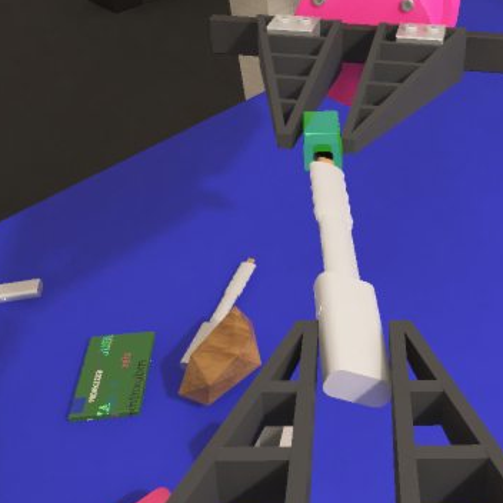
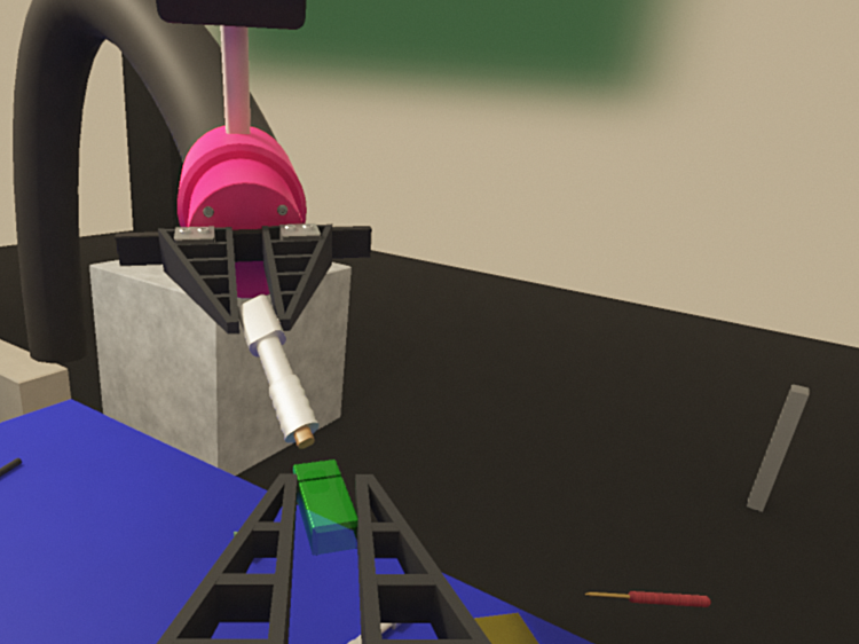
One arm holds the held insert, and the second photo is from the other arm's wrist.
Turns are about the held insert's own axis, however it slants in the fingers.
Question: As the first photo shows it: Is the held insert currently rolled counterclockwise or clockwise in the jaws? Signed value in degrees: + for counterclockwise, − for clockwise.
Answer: -24
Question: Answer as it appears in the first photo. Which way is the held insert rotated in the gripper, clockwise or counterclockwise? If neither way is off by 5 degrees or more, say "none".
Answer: Clockwise
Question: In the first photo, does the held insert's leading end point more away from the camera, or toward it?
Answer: Away
